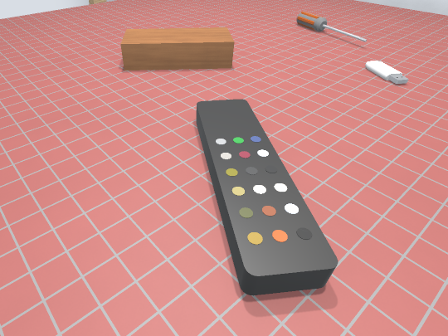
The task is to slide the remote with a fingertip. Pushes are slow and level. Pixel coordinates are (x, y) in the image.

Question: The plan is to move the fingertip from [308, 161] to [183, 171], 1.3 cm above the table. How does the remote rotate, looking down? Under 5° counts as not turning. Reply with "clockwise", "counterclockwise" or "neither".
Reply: clockwise
